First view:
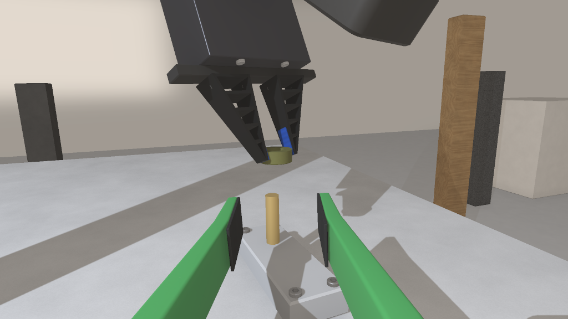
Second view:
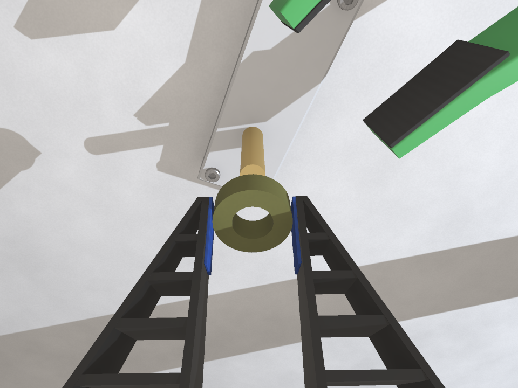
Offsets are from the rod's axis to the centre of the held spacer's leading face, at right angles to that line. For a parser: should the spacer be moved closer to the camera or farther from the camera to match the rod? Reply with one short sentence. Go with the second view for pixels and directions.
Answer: It should be moved farther from the camera.
